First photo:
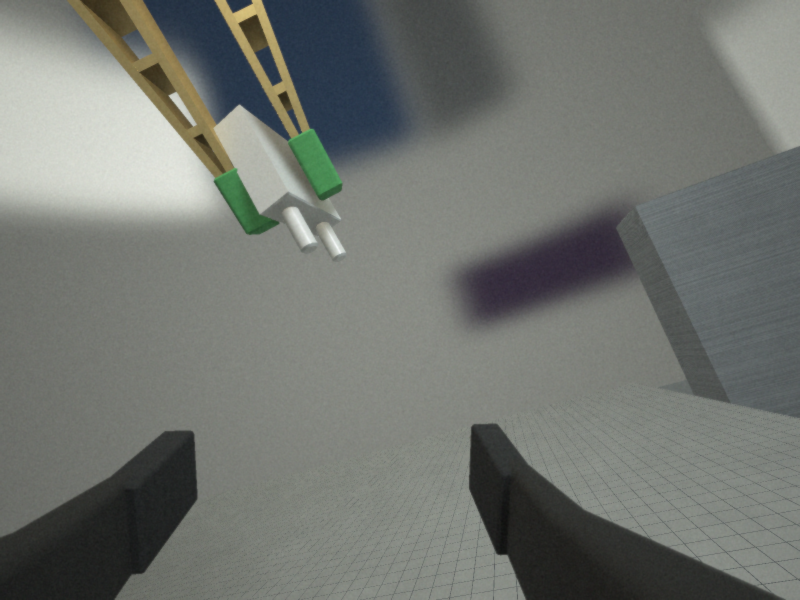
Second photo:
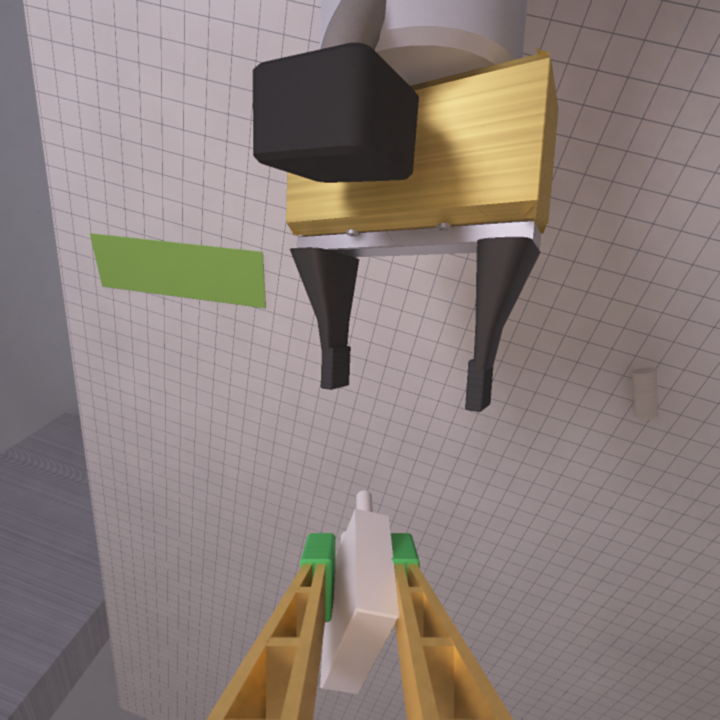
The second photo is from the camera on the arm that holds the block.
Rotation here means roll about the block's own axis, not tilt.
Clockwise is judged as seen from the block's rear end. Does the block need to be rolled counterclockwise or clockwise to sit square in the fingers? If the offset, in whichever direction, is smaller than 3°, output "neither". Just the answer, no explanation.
counterclockwise
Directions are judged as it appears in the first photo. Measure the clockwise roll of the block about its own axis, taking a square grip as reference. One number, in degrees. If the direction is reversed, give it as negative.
-17
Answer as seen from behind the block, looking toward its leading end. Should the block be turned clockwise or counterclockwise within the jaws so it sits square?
counterclockwise
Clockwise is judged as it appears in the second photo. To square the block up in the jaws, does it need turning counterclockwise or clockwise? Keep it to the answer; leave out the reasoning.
counterclockwise
